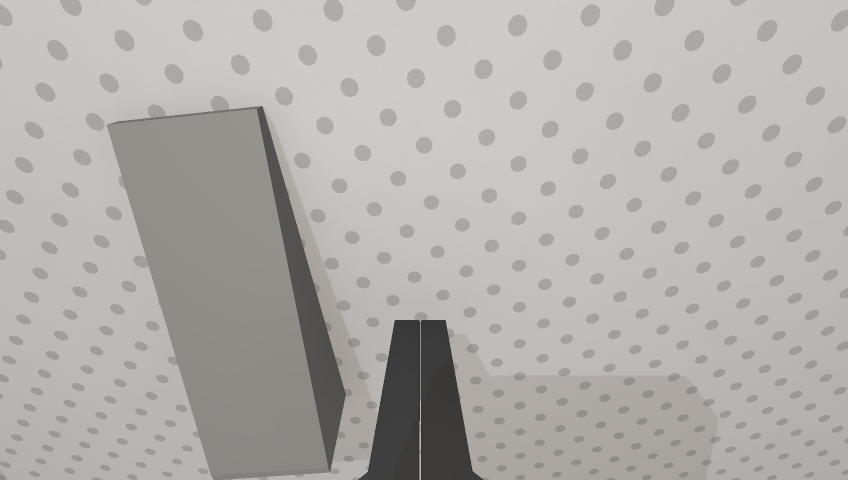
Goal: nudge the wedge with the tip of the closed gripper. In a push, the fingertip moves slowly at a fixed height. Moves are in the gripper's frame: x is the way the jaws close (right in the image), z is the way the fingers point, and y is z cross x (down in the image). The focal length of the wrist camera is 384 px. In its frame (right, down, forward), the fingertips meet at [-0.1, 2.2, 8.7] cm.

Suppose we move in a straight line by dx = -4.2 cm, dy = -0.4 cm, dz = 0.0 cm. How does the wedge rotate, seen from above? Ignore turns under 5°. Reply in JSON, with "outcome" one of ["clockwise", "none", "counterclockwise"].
{"outcome": "counterclockwise"}

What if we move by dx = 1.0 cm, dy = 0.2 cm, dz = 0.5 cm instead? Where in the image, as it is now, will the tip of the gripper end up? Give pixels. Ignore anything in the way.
[460, 328]
